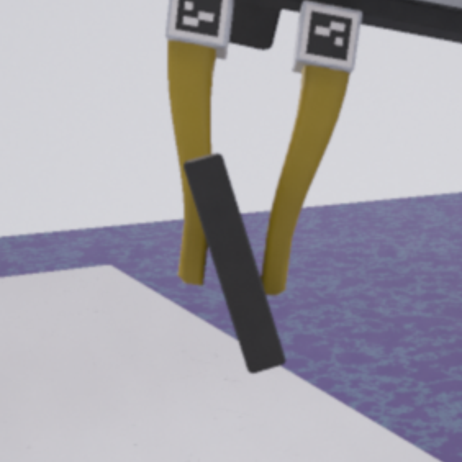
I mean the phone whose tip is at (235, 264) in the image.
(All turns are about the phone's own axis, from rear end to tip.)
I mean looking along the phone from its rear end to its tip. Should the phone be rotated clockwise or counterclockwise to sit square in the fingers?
counterclockwise

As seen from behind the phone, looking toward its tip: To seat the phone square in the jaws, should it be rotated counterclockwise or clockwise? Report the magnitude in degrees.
counterclockwise, 24.4°

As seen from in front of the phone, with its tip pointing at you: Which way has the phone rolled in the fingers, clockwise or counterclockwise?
counterclockwise
